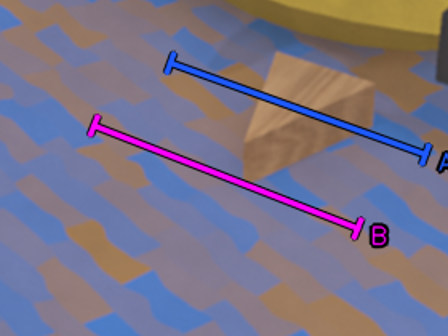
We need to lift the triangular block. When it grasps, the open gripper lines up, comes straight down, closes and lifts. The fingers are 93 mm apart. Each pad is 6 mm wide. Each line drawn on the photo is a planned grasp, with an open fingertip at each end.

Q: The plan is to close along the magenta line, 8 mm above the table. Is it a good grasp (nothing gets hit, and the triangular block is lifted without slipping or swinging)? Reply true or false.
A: false
